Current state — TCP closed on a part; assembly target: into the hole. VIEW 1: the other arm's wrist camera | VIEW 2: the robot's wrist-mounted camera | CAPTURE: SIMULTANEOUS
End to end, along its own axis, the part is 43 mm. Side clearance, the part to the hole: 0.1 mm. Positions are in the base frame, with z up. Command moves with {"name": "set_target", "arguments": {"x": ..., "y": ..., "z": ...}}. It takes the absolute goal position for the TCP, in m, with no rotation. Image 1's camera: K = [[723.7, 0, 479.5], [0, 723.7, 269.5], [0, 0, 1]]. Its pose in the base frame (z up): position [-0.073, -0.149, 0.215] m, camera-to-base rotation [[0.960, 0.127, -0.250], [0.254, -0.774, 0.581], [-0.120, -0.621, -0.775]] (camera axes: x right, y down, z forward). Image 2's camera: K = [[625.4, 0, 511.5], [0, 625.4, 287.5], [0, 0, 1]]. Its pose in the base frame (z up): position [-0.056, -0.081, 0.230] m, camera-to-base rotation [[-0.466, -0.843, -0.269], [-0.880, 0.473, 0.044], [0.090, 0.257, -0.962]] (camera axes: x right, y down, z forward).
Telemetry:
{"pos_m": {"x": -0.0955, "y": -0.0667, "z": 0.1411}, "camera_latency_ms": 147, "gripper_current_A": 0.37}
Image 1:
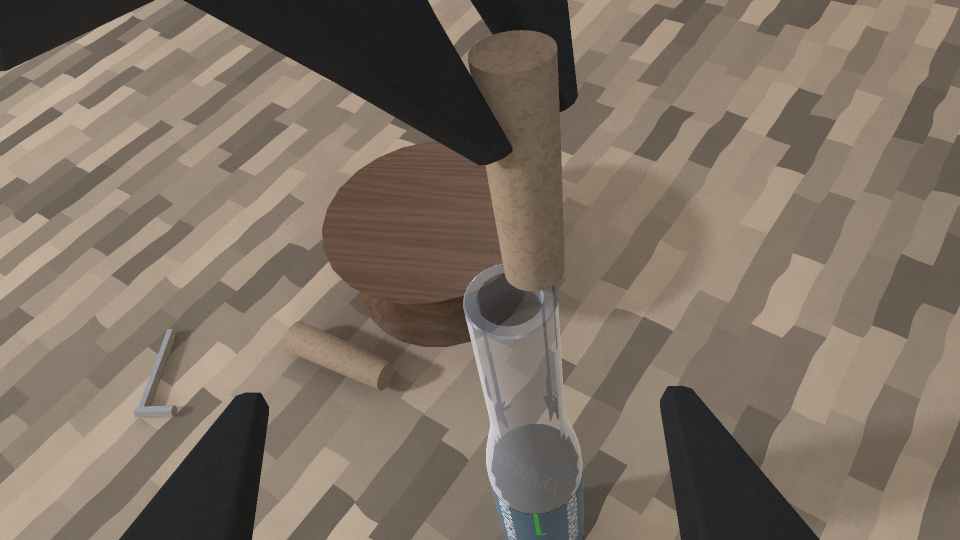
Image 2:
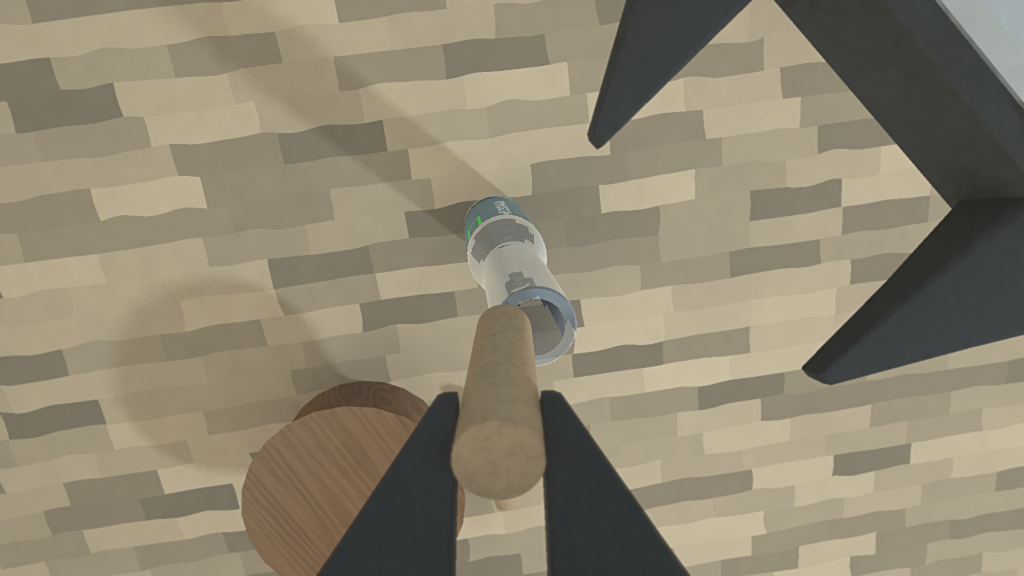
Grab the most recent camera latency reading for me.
147 ms
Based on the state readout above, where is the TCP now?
{"x": -0.0955, "y": -0.0667, "z": 0.1411}
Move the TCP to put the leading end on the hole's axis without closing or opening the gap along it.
{"name": "set_target", "arguments": {"x": -0.0990, "y": -0.0723, "z": 0.1411}}
